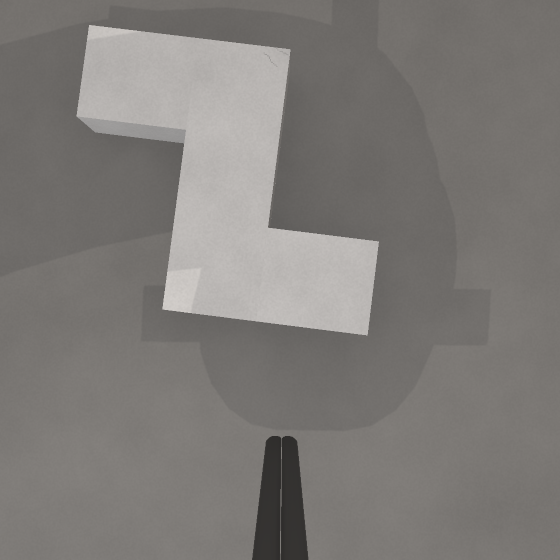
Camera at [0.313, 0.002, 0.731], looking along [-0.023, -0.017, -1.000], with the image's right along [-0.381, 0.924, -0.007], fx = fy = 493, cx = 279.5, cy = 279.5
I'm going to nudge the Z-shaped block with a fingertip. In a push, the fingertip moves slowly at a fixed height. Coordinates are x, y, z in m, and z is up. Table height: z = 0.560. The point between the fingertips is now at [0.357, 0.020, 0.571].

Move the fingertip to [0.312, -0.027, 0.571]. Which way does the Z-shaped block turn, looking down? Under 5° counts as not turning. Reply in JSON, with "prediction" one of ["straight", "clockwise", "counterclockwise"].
{"prediction": "clockwise"}
